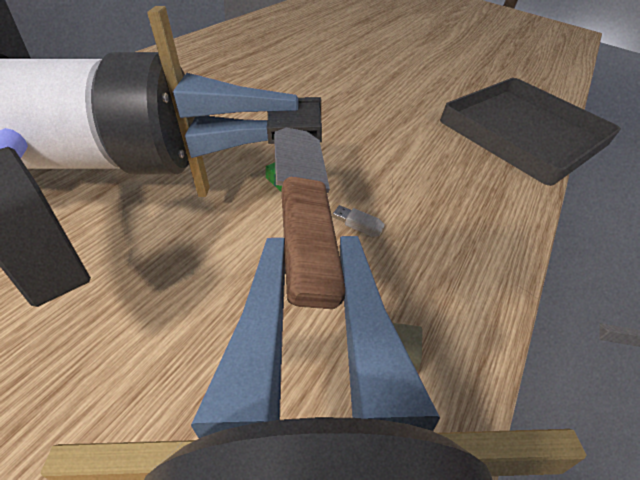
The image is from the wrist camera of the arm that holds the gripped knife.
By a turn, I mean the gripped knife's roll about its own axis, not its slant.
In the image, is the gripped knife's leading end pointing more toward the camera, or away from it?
away

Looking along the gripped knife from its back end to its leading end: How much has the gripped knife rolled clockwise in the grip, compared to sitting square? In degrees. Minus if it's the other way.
15

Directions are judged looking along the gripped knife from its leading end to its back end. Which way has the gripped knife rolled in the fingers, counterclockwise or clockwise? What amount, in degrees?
counterclockwise, 15°
